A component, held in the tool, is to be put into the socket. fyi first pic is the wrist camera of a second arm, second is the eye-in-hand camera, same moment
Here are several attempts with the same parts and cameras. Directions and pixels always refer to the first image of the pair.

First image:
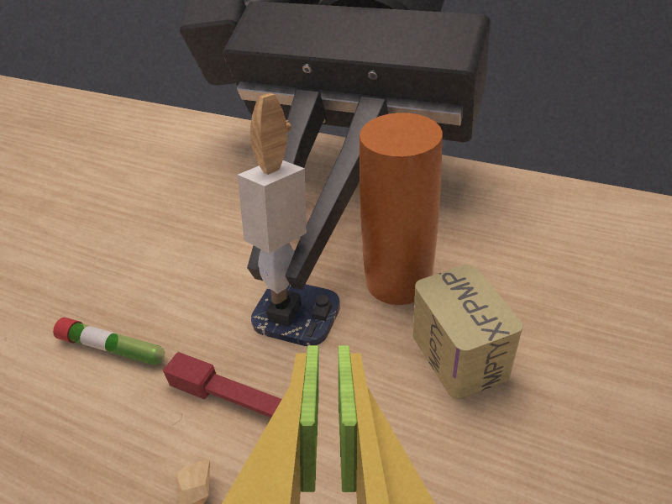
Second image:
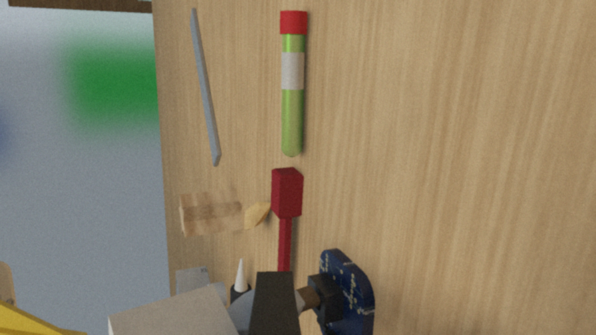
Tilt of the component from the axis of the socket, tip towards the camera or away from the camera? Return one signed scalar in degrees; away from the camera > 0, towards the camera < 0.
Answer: -10
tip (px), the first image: [279, 299]
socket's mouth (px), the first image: [283, 302]

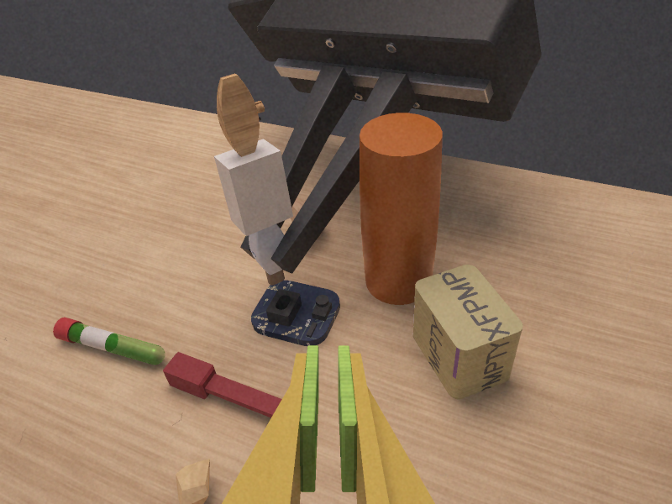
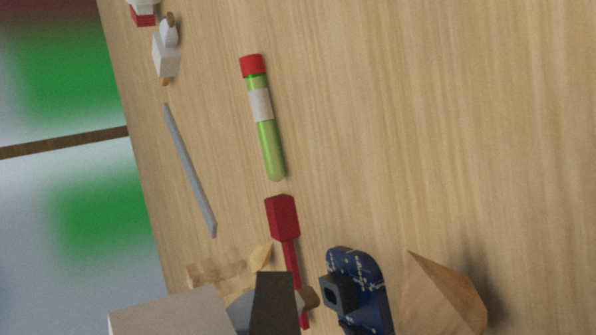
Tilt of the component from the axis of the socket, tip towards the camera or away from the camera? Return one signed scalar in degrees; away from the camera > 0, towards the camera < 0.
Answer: -8
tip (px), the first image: [276, 280]
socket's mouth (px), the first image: [283, 302]

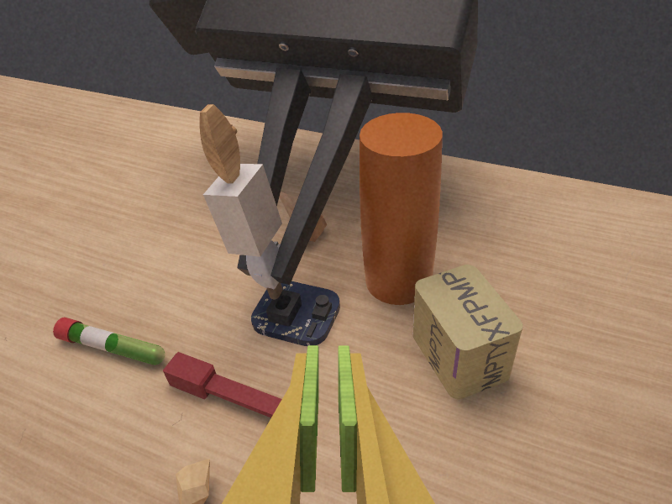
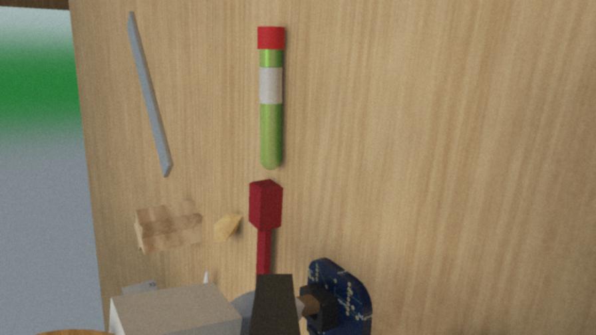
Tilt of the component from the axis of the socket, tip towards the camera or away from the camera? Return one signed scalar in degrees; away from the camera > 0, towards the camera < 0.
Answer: -5
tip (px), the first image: [276, 293]
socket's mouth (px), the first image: [283, 302]

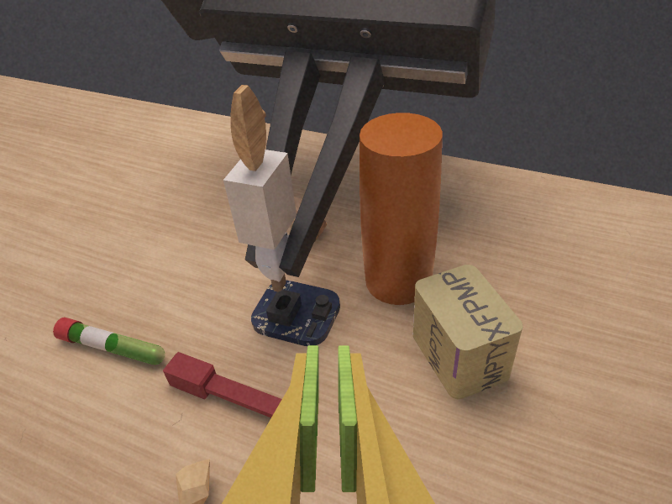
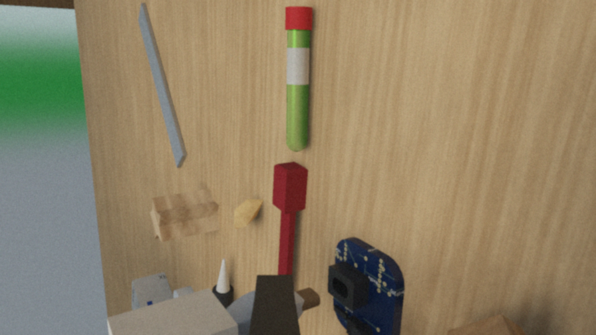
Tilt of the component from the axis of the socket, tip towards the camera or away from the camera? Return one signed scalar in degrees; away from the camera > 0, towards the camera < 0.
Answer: 0
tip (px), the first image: [279, 285]
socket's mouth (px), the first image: [283, 302]

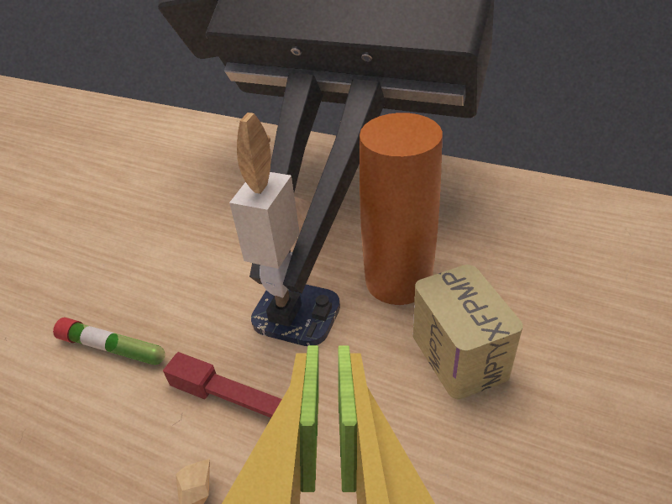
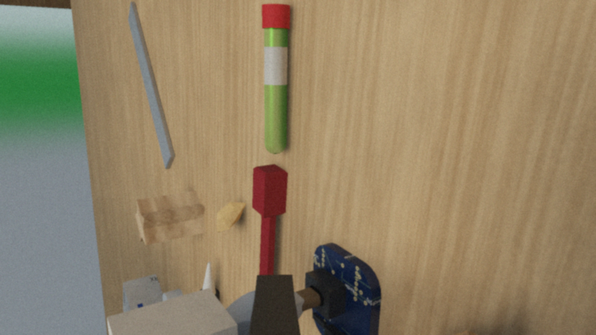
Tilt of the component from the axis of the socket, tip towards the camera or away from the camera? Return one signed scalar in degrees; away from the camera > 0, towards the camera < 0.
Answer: 0
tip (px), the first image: [283, 301]
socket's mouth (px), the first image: [283, 302]
